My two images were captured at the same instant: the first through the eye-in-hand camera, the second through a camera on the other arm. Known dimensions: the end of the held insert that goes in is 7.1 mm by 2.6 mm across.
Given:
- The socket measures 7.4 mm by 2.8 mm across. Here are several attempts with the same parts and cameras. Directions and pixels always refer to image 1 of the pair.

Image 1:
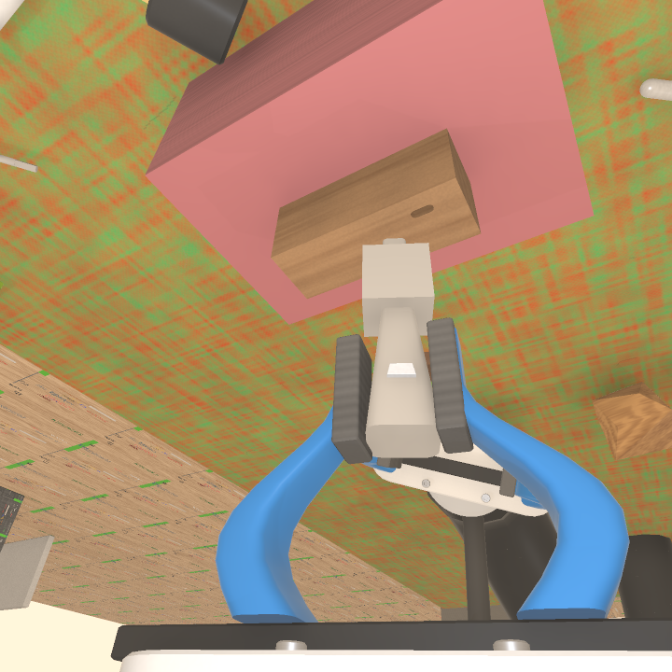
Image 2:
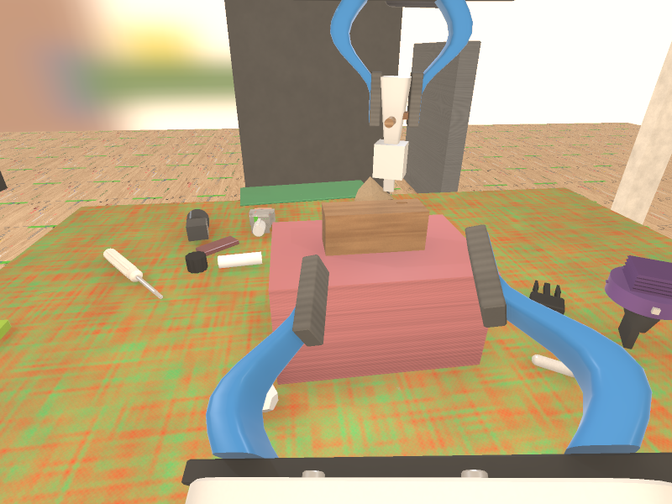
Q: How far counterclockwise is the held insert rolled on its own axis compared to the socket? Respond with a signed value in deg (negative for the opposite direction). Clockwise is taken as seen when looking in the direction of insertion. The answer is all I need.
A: -25
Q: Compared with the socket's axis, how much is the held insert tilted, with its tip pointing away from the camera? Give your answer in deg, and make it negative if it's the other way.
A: 0
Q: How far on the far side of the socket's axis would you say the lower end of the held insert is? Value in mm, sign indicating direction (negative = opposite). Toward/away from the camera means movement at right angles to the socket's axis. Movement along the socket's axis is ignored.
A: 3.5

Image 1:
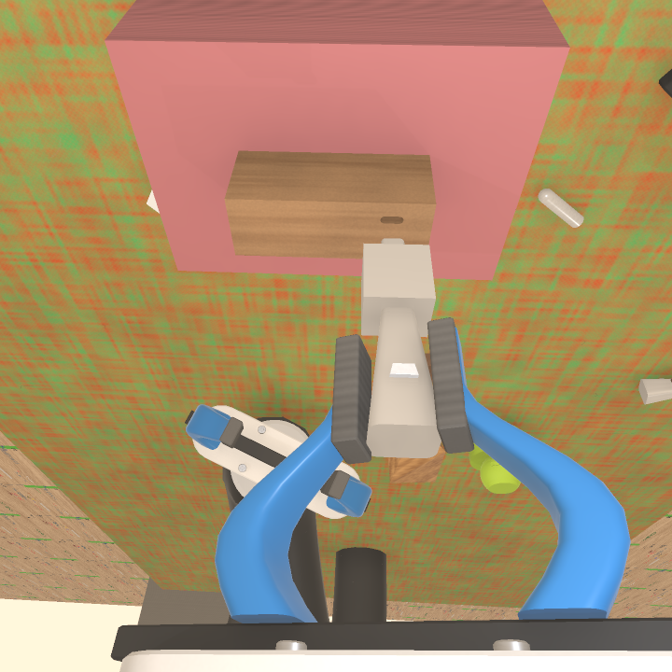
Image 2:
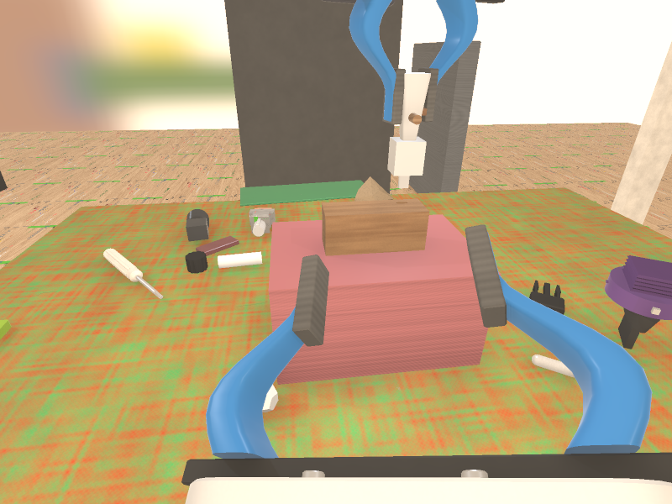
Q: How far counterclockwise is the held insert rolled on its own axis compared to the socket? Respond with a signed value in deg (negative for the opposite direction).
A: 0
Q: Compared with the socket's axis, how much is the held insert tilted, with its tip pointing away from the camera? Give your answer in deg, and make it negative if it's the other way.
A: 0
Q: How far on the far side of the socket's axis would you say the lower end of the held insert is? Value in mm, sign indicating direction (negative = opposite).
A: -0.1
